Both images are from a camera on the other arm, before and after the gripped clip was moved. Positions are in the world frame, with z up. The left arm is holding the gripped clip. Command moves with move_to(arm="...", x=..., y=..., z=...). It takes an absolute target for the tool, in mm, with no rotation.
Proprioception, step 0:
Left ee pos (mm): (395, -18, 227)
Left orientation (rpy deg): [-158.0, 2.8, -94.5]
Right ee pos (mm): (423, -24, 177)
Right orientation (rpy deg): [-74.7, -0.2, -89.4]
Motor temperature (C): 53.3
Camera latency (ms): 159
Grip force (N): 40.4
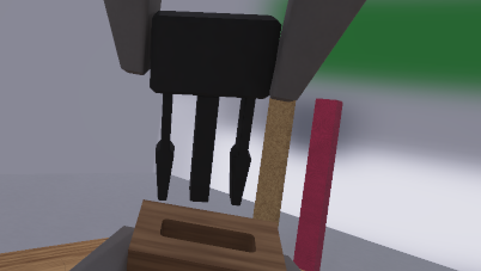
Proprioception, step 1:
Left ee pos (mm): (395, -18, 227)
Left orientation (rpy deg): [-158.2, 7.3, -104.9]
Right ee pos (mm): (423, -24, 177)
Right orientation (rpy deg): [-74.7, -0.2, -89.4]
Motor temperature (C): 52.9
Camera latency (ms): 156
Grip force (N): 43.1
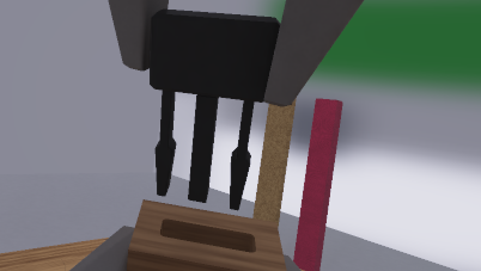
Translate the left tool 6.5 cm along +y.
move_to(arm="left", x=395, y=47, z=227)
